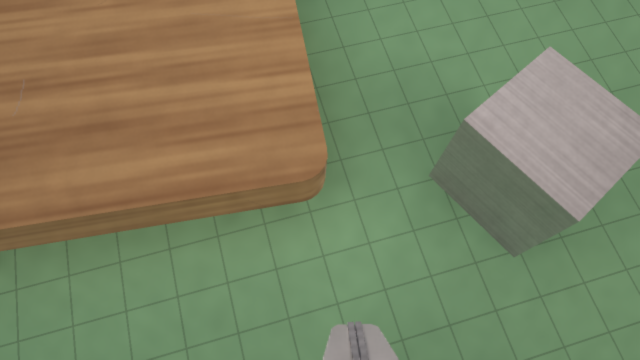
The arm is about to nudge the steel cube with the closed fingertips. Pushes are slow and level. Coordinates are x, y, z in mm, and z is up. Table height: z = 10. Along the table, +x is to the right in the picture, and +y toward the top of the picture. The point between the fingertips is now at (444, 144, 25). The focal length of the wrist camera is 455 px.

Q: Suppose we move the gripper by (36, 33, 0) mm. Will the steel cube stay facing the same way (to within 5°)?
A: Yes
